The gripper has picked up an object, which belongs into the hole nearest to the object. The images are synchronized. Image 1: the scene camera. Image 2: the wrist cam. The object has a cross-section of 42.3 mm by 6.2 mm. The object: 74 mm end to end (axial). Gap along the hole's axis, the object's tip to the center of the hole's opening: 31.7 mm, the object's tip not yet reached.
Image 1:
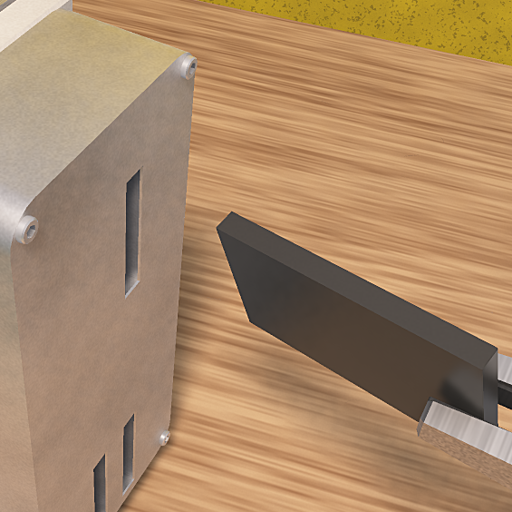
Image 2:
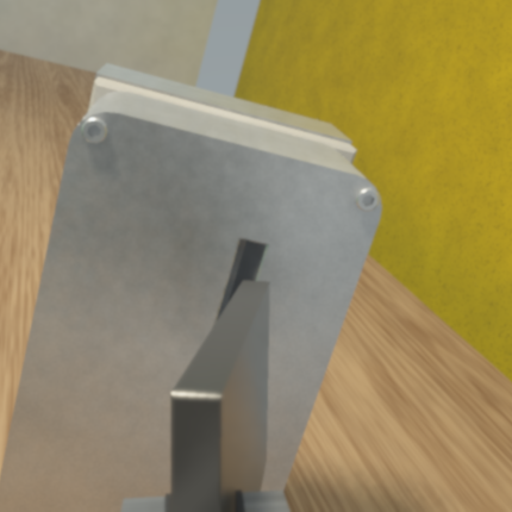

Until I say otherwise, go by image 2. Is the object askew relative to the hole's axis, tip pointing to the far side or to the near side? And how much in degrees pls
Far side, 15°

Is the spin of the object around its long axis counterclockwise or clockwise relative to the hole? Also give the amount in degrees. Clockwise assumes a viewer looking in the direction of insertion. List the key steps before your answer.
Across its tip, its midline runs from (241, 370) to (268, 371)
Matched to the hole, that would run from (242, 366) to (267, 375)
So it's rolled about 15° counterclockwise
Answer: Counterclockwise, 15°

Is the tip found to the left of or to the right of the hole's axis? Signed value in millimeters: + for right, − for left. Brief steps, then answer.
Tip at (255, 370), hole at (232, 314)
Gap along the axis ≈ 31.7 mm
Pushed straight in, it lands at (242, 310)
Its miss has a component of 11.0 px right
Scale that way ≈ 3.63 px/mm
Offset = 11.0 / 3.63 = 3.0 mm
Answer: 3.0

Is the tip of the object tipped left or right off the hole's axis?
Right

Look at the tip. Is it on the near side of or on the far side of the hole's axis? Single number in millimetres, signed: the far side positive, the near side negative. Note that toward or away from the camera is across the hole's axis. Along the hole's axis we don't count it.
-0.5
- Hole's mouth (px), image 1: (133, 235)
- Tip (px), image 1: (240, 269)
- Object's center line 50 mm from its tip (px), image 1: (399, 358)
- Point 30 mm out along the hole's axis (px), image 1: (230, 277)
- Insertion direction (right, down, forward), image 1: [-0.87, -0.37, 0.31]
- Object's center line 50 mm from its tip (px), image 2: (223, 470)
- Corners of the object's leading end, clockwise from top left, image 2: (243, 280), (270, 281), (266, 459), (240, 457)
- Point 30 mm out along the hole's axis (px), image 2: (241, 371)
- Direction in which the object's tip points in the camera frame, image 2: [0.12, -0.10, 0.99]
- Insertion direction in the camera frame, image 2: [-0.09, -0.32, 0.94]
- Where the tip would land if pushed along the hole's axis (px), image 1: (138, 225)
